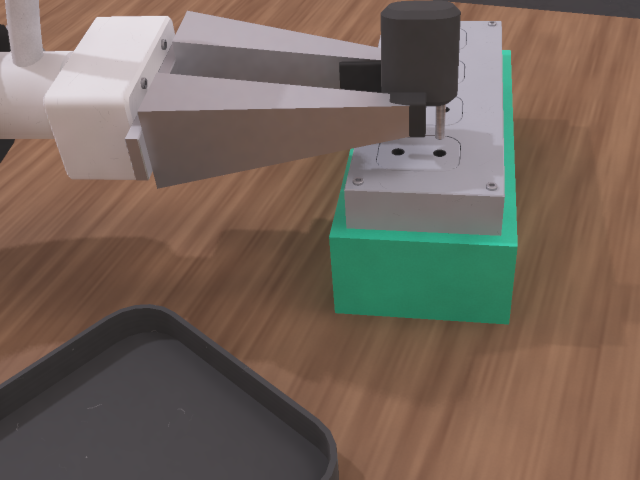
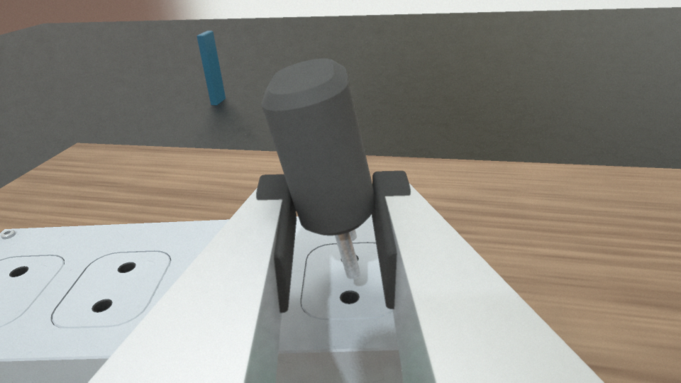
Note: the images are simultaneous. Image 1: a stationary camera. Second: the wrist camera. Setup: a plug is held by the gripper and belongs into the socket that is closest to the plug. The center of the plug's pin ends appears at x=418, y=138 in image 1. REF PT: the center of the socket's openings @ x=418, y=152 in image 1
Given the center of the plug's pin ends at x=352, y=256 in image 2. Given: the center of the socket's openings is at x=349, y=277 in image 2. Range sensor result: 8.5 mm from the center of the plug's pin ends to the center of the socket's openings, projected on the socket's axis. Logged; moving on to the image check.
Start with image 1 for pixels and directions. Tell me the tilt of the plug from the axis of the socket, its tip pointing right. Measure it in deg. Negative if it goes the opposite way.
0
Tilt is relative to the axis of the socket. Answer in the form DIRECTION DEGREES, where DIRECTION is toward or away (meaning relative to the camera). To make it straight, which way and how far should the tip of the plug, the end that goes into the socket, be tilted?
away 9
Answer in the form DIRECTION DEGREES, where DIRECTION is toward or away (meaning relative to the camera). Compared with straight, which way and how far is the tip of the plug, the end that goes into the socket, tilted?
toward 9
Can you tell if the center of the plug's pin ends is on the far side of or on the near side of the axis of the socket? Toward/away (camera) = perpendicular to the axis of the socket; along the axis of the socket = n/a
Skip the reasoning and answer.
near side
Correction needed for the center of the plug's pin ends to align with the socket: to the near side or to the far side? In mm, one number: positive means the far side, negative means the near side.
+1
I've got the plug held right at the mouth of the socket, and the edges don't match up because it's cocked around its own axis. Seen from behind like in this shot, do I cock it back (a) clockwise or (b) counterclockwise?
a
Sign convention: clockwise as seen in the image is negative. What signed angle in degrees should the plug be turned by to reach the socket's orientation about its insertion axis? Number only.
-3
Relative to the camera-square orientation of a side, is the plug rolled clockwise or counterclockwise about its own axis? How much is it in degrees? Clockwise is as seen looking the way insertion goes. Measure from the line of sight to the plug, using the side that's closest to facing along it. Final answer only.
clockwise, 1 degree
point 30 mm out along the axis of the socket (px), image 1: x=419, y=94
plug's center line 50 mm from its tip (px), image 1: x=420, y=28
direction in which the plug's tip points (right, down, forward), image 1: [0.05, 0.87, 0.50]
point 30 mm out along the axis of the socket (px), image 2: x=344, y=197
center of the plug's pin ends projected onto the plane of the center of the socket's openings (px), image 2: x=353, y=277
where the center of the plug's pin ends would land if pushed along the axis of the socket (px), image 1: x=418, y=154
